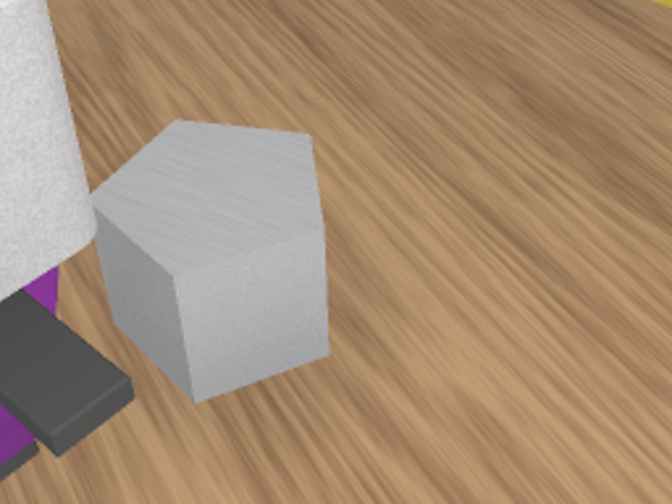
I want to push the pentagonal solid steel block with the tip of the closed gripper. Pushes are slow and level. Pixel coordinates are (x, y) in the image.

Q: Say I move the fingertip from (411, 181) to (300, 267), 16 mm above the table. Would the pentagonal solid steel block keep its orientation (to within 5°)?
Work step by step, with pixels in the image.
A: In the image, it goes mostly left.
The center of mass is at (222, 253). Projected to the push's height, it's at (224, 270).
The push's line passes below the center of mass.
Pushing left, below the center of mass, turns it clockwise.
Answer: No.
